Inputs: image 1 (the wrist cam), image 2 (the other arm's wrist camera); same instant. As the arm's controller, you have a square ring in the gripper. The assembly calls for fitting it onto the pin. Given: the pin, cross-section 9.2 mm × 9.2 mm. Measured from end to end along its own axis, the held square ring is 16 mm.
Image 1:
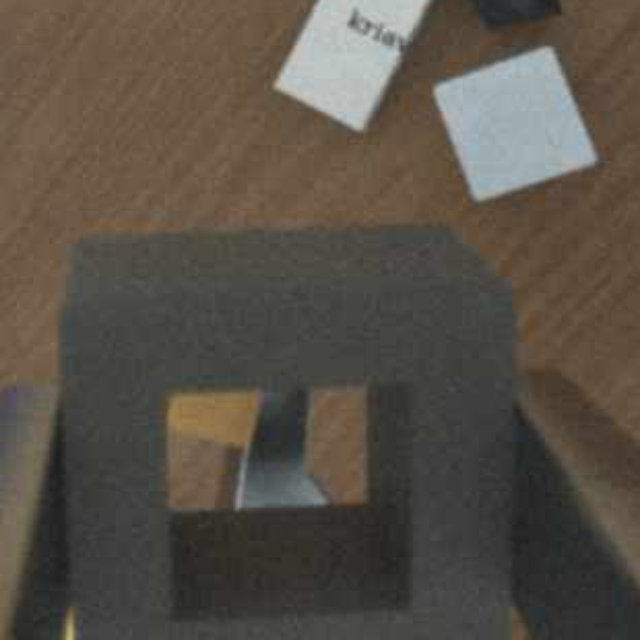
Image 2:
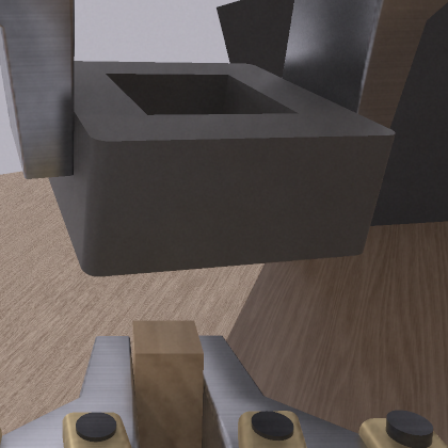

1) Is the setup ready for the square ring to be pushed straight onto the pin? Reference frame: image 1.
Not yet. Tilt the square ring's back end 2° left and 11° up in the image, pivoting on its leading end. Turn it 15° clockwise, as seen from its back end. Shift the square ring 4 mm down in the image. Then push it straight on.
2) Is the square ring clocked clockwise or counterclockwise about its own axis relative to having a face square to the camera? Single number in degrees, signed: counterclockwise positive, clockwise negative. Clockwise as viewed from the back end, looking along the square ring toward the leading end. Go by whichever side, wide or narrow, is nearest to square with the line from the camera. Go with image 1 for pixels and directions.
-14
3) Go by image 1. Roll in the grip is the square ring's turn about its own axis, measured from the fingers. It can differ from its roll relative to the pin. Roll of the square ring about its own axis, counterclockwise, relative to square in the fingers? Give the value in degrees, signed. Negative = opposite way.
0
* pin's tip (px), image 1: (218, 398)
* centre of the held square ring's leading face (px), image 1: (264, 411)
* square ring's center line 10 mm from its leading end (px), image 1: (280, 467)
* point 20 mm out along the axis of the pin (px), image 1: (231, 455)
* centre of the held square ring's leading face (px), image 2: (180, 198)
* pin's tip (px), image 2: (166, 336)
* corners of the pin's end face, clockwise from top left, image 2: (132, 320), (194, 320), (203, 353), (134, 353)
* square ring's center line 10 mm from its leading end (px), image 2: (188, 132)
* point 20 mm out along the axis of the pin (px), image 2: (167, 199)
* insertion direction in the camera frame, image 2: [0.01, 0.98, 0.18]
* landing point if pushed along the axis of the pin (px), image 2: (178, 321)
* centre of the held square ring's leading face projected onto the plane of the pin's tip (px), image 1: (246, 364)
